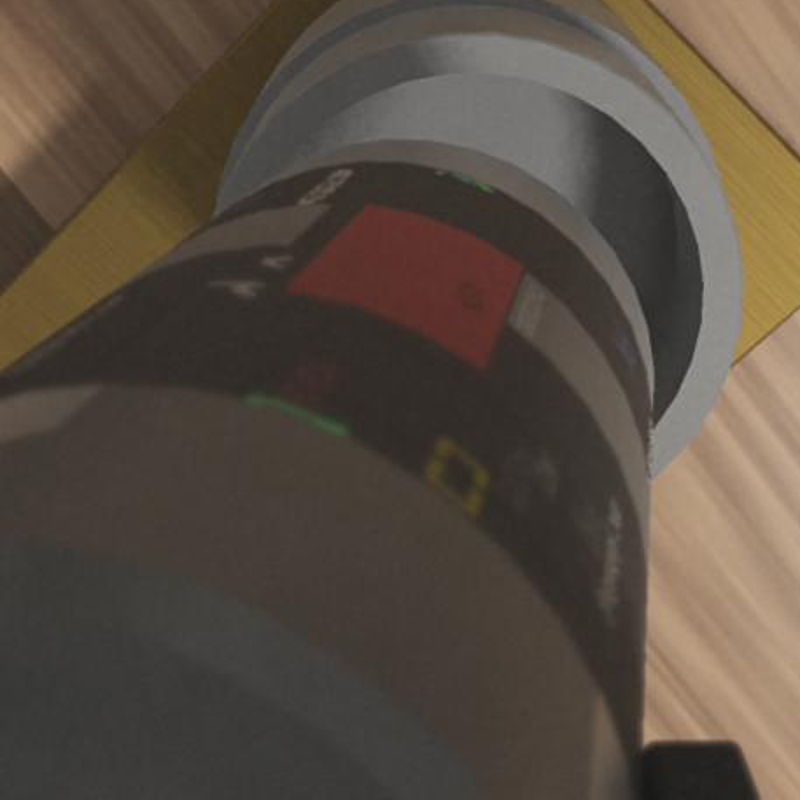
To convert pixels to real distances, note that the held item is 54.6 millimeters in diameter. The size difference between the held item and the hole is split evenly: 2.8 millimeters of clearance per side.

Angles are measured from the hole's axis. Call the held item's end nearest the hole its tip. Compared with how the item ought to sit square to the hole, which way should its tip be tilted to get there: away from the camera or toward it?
Toward it
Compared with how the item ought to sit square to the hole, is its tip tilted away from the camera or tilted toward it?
Away from the camera
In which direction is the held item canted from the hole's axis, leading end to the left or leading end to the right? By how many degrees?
right, 8°
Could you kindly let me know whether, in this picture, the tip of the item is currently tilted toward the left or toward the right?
The tip is tilted toward the right.
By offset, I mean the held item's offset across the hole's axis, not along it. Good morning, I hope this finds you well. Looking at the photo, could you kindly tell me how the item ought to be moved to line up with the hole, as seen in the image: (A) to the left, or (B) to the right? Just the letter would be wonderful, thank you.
B
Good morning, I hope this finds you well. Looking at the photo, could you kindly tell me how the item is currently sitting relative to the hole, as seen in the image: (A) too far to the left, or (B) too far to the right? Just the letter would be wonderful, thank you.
A
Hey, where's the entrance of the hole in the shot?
(468, 302)
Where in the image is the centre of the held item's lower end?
(410, 374)
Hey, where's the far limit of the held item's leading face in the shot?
(406, 578)
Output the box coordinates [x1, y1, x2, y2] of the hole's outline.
[240, 75, 702, 511]
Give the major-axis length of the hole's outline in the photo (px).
463 px
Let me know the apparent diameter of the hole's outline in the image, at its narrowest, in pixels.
437 px
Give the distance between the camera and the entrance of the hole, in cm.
20.8 cm
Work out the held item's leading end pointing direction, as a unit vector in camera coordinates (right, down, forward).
[0.20, -0.24, 0.95]
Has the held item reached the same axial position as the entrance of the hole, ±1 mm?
no
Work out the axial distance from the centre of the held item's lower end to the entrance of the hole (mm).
27 mm
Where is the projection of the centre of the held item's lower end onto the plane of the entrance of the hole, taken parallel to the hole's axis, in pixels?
(415, 300)
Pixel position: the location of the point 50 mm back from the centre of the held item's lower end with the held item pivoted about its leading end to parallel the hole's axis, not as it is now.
(396, 582)
